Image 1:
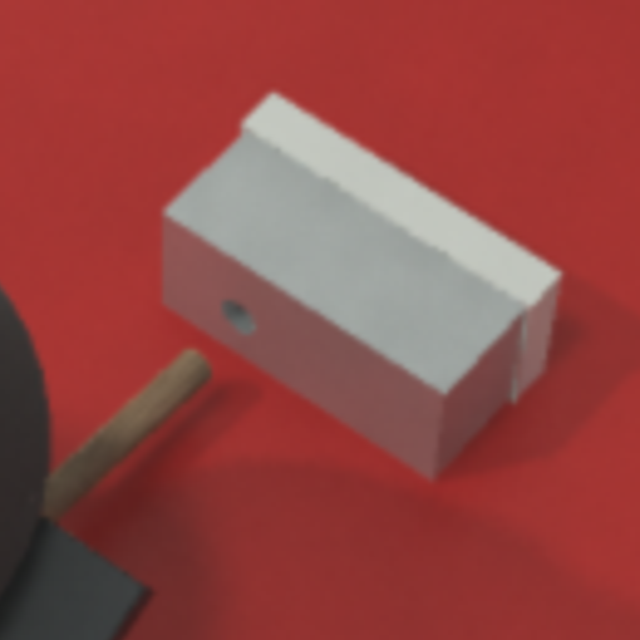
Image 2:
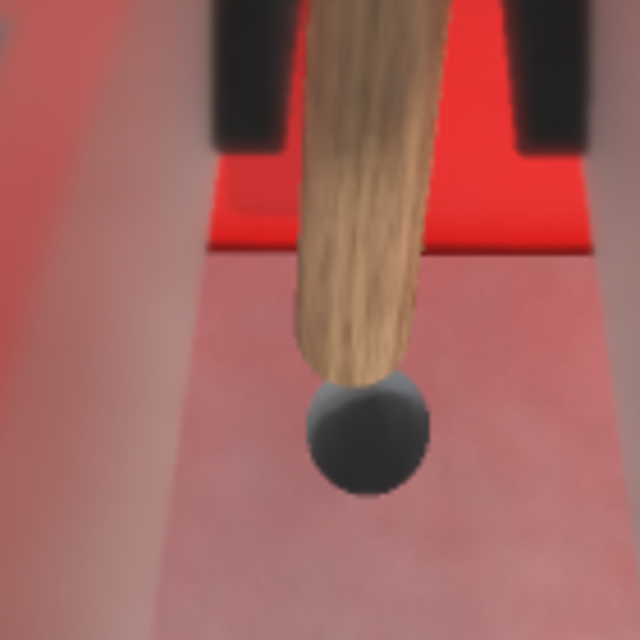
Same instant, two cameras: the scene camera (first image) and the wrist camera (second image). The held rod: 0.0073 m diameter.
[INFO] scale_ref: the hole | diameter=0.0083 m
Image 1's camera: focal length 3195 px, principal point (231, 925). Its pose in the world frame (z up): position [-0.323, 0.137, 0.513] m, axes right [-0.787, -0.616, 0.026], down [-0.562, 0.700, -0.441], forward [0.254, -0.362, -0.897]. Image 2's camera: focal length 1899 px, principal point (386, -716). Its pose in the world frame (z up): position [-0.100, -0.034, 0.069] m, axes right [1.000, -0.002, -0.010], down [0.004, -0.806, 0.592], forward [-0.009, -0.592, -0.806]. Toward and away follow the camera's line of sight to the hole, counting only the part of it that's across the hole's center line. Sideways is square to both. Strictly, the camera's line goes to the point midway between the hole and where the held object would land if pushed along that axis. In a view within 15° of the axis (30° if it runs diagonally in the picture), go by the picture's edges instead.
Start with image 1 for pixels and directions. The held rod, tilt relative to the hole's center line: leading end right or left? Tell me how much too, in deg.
3° right
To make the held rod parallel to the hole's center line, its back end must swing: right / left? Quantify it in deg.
3° right
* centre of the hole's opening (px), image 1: (238, 317)
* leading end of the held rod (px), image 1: (198, 364)
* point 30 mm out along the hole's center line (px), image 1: (141, 417)
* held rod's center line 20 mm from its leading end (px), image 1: (128, 429)
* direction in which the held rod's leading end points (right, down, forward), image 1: [0.66, -0.67, 0.35]
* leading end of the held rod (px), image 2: (353, 324)
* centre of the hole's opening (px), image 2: (368, 427)
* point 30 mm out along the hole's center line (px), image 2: (364, 189)
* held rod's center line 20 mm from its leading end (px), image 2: (367, 152)
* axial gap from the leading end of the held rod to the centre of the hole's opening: 13.5 mm
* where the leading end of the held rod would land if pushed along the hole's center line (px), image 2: (355, 422)
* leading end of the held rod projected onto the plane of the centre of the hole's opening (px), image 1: (241, 320)
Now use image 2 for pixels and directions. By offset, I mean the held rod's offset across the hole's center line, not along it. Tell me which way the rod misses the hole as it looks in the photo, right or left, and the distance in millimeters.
Left, 0.8 millimeters
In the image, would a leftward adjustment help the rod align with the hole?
No
